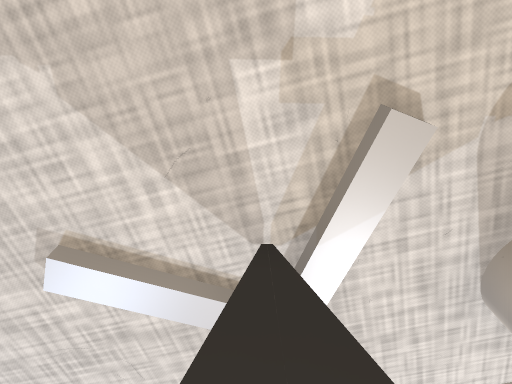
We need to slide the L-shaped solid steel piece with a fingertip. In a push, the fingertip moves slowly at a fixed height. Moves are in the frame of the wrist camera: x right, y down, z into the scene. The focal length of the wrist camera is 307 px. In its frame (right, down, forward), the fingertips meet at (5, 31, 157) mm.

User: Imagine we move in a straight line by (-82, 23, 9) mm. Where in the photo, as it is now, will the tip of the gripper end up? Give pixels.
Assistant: (114, 292)

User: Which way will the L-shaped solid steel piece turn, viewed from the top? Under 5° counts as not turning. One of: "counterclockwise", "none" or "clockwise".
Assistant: counterclockwise
